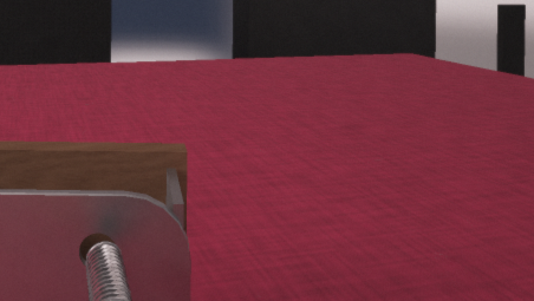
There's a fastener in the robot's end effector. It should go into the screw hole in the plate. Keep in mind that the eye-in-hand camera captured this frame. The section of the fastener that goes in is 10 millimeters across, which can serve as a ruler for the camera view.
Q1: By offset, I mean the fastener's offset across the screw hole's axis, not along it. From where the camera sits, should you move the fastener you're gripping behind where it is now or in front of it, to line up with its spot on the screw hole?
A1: Behind
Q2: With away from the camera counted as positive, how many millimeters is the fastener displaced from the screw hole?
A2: -2.5 mm
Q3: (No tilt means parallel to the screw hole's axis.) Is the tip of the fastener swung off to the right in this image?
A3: No.
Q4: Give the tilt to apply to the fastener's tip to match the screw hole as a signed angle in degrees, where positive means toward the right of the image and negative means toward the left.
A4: +8°
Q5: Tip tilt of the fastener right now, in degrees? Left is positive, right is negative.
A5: +8°
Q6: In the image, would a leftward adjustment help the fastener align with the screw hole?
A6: Yes
